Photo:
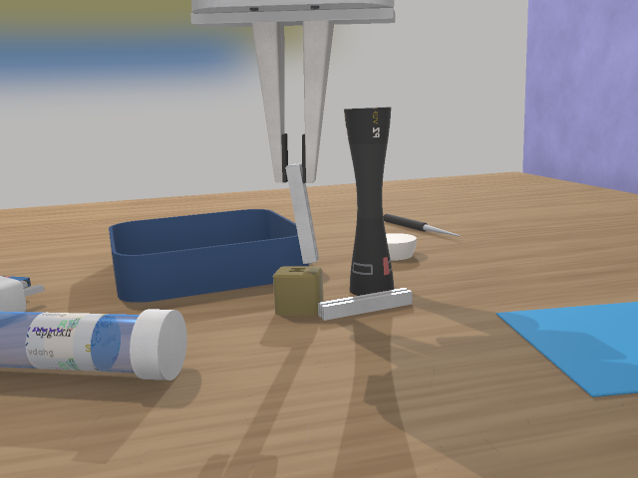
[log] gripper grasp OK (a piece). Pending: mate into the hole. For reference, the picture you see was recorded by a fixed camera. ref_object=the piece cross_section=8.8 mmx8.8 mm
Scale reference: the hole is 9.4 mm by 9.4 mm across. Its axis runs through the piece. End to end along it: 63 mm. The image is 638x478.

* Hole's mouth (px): [297, 269]
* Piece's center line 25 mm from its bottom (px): [304, 223]
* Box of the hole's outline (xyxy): [288, 267, 305, 272]
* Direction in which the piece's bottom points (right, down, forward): [0.17, 0.96, 0.20]
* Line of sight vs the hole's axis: 74 degrees
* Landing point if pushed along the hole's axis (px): [311, 269]
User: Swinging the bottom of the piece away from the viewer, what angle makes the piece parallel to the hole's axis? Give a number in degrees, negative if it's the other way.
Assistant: 1
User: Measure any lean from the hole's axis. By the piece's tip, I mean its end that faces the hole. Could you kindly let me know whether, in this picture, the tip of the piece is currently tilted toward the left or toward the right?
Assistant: The tip is tilted toward the right.
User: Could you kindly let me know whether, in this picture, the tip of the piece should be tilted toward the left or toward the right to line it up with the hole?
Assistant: The tip should be tilted toward the left.
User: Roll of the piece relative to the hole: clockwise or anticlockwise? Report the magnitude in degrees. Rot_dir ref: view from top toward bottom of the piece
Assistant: Unclear from this view: probably between 16 degrees clockwise and 18 degrees anticlockwise. I'd look again from closer, or from another side.
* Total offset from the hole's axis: 9.2 mm
